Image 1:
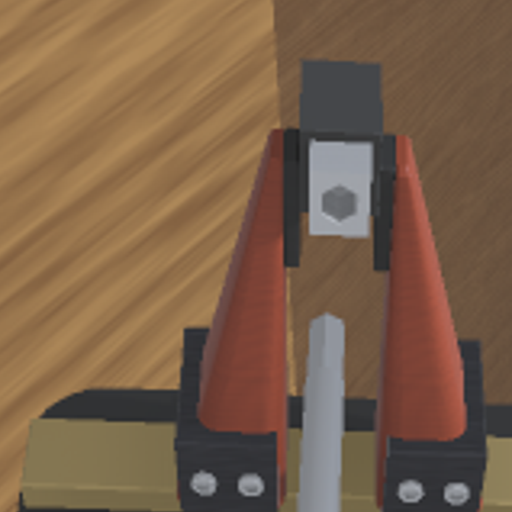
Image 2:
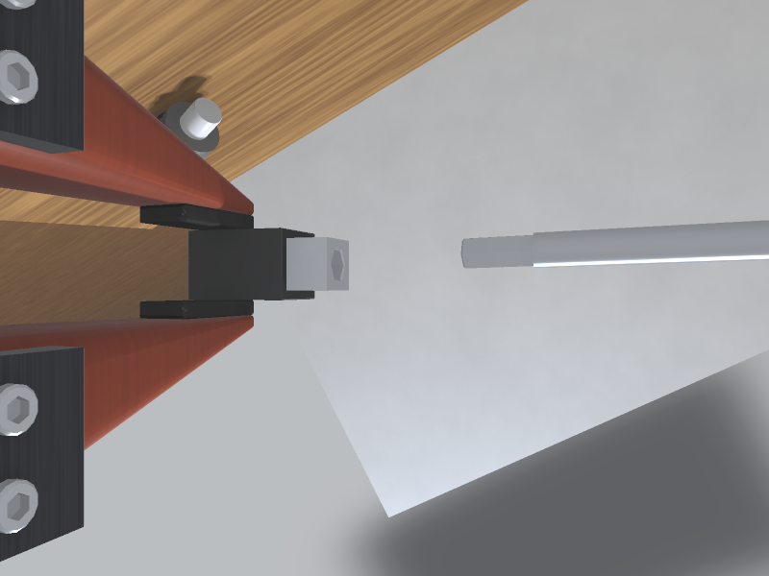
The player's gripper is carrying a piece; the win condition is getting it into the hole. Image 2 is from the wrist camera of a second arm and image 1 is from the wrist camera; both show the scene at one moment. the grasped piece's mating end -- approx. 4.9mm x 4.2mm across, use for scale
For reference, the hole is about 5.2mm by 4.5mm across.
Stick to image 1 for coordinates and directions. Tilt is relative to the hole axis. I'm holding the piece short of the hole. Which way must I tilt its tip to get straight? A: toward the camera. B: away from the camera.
B
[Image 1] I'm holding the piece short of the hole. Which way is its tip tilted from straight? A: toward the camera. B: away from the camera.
A
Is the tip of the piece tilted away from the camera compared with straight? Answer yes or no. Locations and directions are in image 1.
no
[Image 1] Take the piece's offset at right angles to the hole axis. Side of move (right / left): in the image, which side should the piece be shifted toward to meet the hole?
Right
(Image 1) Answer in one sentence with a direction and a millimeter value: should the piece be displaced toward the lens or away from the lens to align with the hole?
It should be displaced 3.2 mm toward the lens.
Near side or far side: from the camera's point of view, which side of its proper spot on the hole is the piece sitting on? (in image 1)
Far side
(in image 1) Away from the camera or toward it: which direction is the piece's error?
Away from the camera.
